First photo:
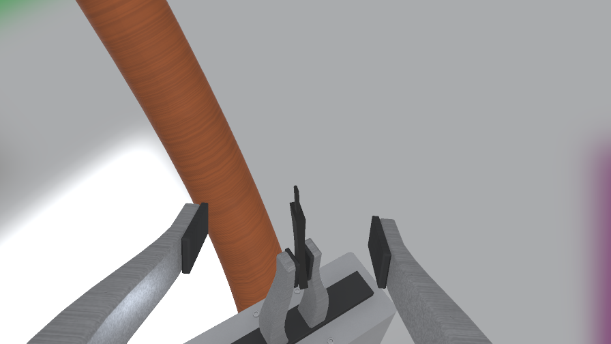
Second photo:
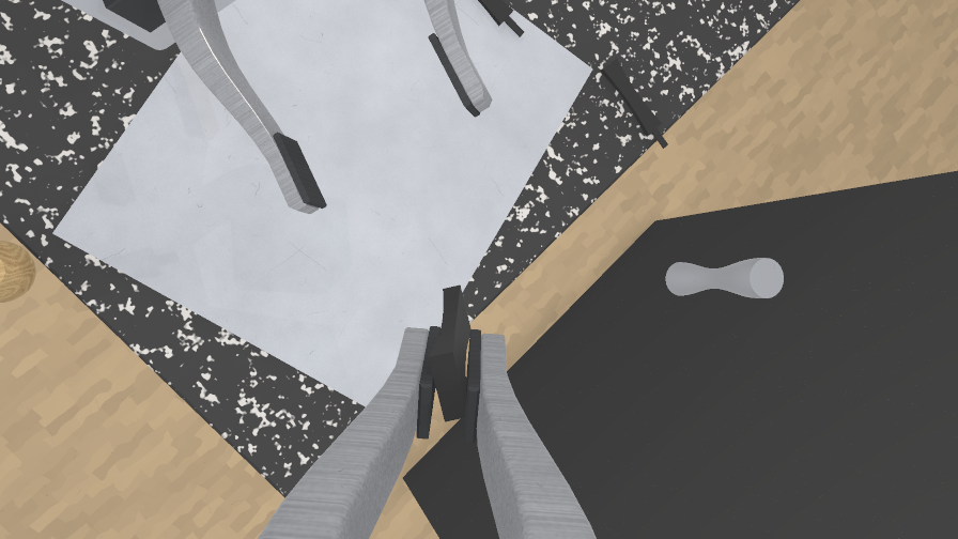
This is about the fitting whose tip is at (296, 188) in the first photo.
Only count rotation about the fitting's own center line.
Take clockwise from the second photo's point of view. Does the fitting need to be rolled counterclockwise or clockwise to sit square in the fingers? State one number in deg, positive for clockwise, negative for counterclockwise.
17.7
